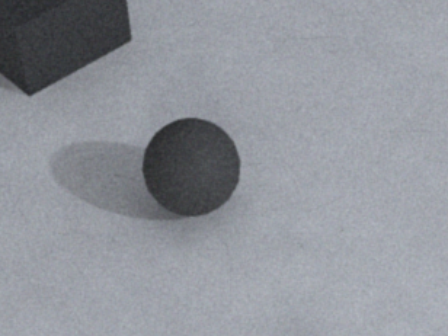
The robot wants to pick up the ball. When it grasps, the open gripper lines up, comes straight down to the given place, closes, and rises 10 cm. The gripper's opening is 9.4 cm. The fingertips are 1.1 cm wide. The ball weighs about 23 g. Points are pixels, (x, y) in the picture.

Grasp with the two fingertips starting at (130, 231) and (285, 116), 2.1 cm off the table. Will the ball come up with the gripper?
Yes.
